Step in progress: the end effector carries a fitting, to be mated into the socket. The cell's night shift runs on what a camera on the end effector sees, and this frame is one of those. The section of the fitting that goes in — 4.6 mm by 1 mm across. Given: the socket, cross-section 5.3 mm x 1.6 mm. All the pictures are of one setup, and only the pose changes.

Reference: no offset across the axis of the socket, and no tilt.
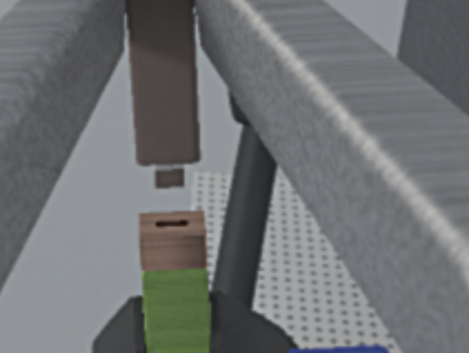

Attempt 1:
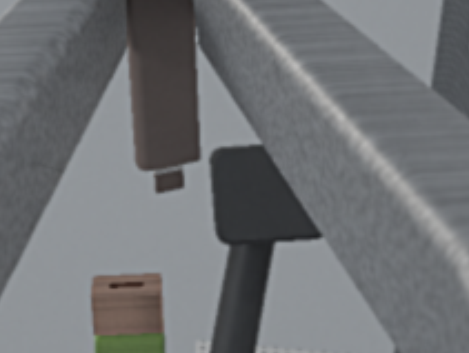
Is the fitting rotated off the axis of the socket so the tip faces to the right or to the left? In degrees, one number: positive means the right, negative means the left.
0
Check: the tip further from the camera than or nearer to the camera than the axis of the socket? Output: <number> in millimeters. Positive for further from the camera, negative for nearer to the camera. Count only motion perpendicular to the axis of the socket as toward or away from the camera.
7
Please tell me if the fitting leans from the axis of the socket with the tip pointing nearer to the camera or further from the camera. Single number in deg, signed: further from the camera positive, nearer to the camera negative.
8
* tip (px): [169, 189]
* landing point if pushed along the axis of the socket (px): [173, 260]

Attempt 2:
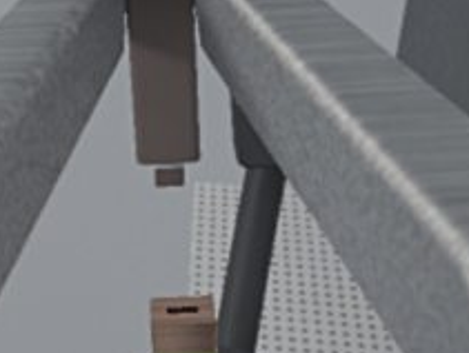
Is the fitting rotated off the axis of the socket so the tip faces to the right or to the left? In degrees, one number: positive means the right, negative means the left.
0
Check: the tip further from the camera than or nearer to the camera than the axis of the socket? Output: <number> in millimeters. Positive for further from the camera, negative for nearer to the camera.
1
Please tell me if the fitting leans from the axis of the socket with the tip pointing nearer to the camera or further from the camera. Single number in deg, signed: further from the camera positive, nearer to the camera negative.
0
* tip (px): [169, 185]
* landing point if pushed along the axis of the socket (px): [176, 304]

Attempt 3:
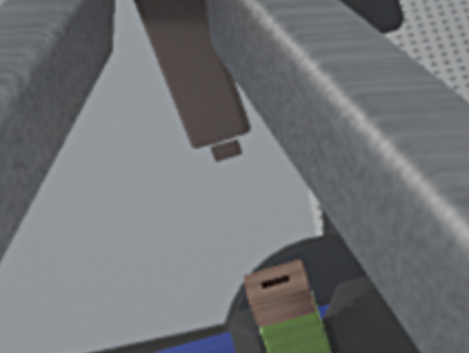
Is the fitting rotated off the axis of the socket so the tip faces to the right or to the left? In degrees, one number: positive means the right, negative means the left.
0
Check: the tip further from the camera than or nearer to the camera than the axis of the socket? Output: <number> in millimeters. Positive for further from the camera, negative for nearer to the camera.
0
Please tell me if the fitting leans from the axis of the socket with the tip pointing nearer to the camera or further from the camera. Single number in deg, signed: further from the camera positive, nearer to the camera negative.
0
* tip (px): [228, 156]
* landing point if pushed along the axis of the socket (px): [274, 281]

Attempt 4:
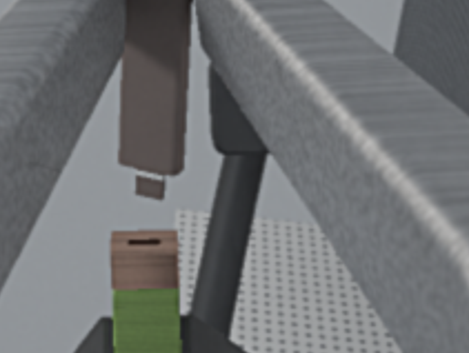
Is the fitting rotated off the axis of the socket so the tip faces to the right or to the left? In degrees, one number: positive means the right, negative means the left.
-4
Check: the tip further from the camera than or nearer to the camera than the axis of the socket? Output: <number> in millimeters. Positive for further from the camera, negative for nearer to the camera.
-1
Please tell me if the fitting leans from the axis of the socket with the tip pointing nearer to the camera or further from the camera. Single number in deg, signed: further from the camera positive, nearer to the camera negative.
-4
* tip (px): [149, 196]
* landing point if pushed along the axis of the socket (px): [151, 245]

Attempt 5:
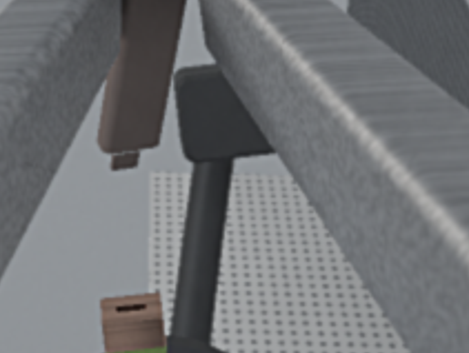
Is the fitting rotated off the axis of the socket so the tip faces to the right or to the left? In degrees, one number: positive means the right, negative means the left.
-12
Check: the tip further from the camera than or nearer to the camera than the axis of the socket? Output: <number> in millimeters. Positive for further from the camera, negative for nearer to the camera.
-1
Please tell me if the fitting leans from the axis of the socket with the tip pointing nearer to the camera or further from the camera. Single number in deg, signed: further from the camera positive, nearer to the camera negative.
9
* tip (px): [123, 167]
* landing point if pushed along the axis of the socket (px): [139, 310]
